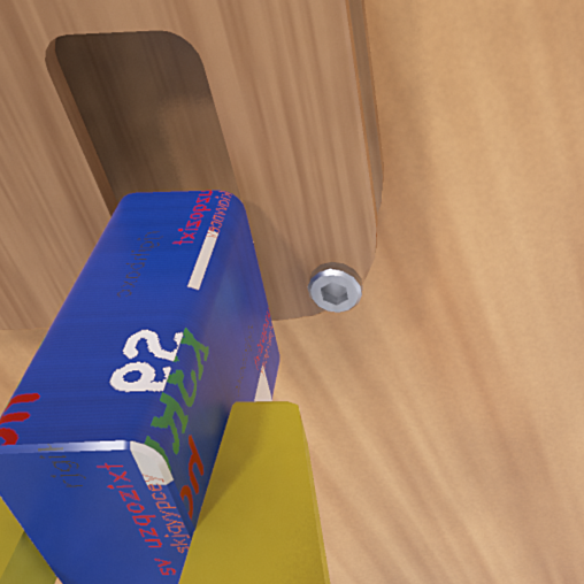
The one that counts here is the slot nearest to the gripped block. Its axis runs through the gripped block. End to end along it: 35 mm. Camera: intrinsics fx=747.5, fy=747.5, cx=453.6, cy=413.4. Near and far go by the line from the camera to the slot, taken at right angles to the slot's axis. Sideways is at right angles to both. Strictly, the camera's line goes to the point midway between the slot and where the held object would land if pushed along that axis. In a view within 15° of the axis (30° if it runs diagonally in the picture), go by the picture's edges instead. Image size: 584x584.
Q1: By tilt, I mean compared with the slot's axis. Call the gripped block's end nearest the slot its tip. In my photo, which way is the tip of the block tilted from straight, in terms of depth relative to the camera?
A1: Away from the camera
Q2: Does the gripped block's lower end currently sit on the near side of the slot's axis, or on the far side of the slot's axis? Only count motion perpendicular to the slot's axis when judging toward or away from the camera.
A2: far side
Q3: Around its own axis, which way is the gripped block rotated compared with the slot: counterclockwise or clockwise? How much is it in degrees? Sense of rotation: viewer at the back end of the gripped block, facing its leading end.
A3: clockwise, 2 degrees
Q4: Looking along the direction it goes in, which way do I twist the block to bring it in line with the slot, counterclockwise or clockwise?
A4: Twist it 2° counterclockwise.
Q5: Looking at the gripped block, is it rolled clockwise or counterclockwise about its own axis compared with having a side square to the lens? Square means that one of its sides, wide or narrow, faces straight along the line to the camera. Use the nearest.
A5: counterclockwise
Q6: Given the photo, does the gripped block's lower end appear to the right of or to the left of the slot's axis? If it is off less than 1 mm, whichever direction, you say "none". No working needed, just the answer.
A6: right
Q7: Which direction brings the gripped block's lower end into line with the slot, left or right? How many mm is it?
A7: left, 8.9 mm
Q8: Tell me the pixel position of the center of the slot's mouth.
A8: [160, 166]
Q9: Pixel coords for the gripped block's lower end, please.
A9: [207, 288]
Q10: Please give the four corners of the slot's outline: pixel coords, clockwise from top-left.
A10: [32, 36], [193, 28], [260, 267], [134, 272]
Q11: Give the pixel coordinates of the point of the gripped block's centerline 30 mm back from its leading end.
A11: [136, 499]
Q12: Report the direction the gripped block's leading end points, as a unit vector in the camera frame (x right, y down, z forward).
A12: [-0.04, -0.70, 0.71]
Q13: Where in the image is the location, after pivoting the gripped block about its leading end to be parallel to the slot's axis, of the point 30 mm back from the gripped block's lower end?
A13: [128, 508]
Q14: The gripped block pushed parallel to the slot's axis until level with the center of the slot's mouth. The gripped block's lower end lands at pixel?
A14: [213, 271]
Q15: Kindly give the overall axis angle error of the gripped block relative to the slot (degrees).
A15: 3 degrees
